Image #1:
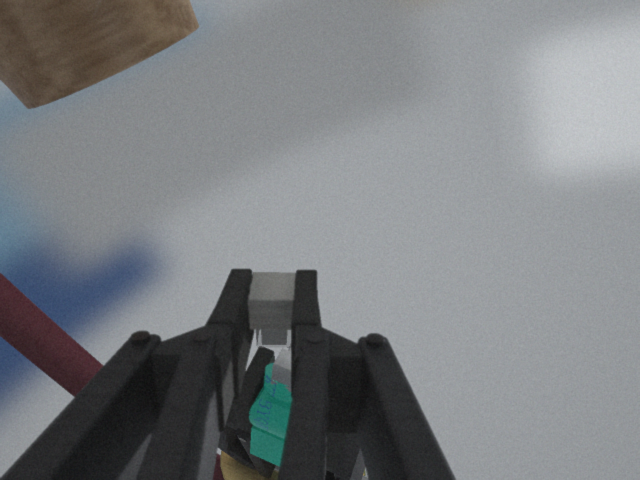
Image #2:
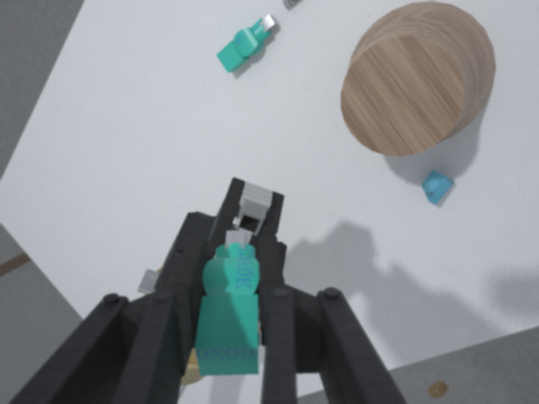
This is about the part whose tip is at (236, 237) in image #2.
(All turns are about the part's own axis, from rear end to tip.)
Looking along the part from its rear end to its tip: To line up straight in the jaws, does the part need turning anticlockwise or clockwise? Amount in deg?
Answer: 0.0°
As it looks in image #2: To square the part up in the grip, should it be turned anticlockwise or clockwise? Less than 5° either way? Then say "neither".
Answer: neither
